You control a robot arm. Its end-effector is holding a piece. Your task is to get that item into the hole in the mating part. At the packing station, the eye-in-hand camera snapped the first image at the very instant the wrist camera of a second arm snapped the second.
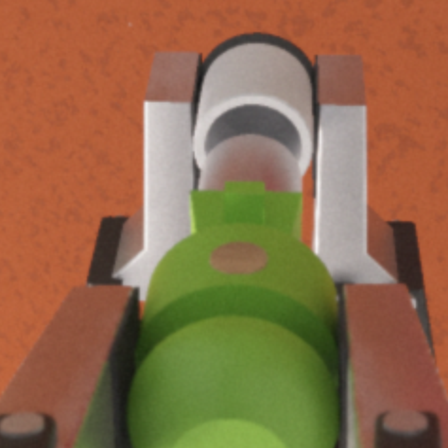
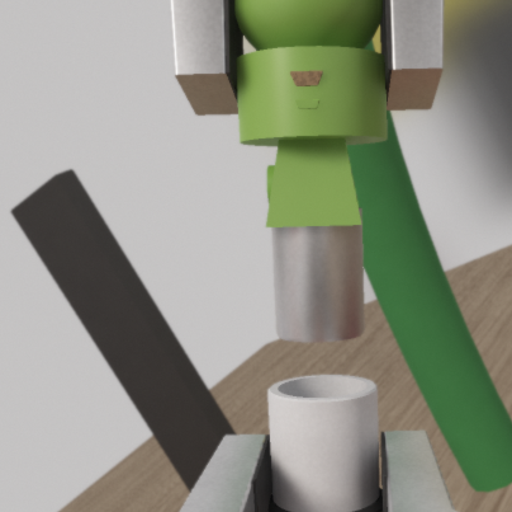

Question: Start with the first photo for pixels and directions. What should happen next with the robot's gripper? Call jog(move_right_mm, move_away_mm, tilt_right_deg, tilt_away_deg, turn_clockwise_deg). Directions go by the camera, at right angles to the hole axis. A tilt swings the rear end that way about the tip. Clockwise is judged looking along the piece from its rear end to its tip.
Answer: jog(0.0, 0.0, 0, 0, 0)
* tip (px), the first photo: (251, 176)
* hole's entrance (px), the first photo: (253, 147)
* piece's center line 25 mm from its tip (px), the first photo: (245, 253)
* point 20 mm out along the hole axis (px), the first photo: (249, 202)
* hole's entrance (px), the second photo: (322, 386)
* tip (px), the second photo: (320, 334)
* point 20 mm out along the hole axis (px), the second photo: (319, 290)
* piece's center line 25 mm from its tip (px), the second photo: (316, 211)
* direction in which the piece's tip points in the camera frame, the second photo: [0.03, 0.99, 0.16]
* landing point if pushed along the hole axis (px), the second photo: (322, 386)
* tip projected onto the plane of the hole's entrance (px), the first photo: (253, 147)
